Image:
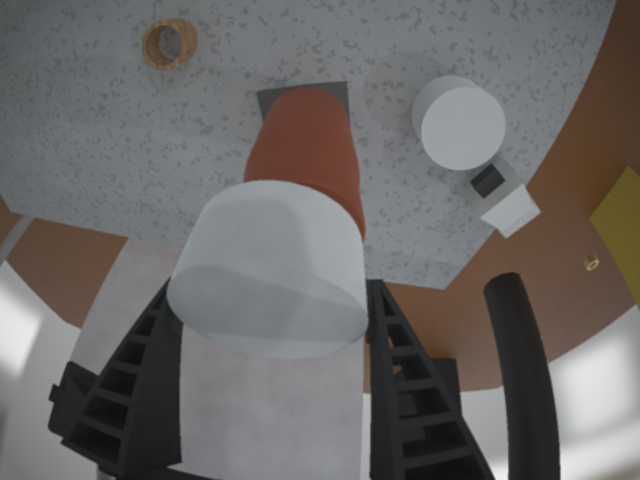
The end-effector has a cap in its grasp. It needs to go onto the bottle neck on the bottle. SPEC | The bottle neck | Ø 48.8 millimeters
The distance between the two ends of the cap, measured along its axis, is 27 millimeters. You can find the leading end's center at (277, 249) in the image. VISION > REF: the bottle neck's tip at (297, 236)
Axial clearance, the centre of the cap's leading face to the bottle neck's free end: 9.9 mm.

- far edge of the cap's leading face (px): (275, 293)
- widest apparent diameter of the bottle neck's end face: 131 px
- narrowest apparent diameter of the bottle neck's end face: 92 px
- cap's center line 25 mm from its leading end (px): (265, 319)
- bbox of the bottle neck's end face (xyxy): [232, 182, 362, 275]
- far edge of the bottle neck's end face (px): (292, 275)
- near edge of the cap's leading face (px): (282, 180)
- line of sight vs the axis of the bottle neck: 46°
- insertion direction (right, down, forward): [0.00, -0.75, 0.67]
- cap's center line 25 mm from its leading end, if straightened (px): (269, 320)
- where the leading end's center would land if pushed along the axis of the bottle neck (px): (280, 228)
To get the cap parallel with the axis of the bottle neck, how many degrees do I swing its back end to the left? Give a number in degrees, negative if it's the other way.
-2
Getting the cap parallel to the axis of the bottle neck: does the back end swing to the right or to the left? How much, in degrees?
right, 2°
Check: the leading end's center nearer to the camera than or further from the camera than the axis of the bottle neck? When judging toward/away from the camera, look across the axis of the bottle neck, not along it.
nearer
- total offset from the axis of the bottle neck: 7.1 mm
